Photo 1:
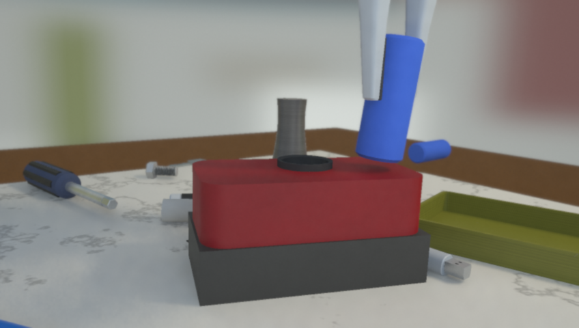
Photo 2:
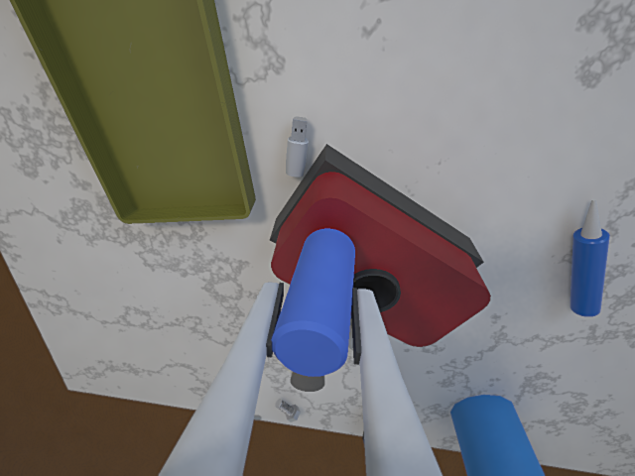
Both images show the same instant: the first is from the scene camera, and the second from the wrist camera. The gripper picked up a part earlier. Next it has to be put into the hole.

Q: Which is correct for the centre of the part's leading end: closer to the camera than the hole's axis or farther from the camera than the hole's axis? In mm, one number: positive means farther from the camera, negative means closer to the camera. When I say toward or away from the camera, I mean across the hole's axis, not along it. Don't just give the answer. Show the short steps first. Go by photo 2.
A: Photo 2: tip at (329,249), hole at (372,294)
Photo 1: tip at (378,158), hole at (305,159)
Let g be the gap along the axis, d the offset away from photo 2's camera, and s the offset to the right in photo 2
s ≈ -21.5 mm
In photo 2 it looks -24.1 mm out along the axis: 0.7 g + 0.71 d + 0.06 s = -24.1
In photo 1 it looks 2.3 mm out along the axis: 0.98 g + 0.1 d - 0.15 s = 2.3
Solving: g = 2.6 mm, d = -34.7 mm
Answer: -34.7
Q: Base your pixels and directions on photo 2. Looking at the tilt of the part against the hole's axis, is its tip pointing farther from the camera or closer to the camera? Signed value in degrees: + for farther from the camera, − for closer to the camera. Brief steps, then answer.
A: If it were straight, the part would be seen about 37° from end-on
It's seen about 32° from end-on
Its tail end leans 37 - 32 = 5° closer to the camera, so its tip points farther from the camera
Answer: +5
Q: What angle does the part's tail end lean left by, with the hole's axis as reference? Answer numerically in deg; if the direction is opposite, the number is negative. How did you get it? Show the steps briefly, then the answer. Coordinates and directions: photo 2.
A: Tip at (329,249)
50 mm back along its center line: (314,319)
If it were straight, that would be at (326,328)
The difference has a component of 10.3 px left
At about 2.63 px/mm, that's 10.3 / 2.63 = 3.9 mm
Its tail end leans asin(3.9 / 50) = 4° that way, so its tip points right
Answer: +4
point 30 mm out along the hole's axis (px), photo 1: (307,106)
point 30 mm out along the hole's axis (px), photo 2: (377,337)
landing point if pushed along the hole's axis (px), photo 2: (329,246)
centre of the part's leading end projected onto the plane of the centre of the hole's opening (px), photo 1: (377,162)
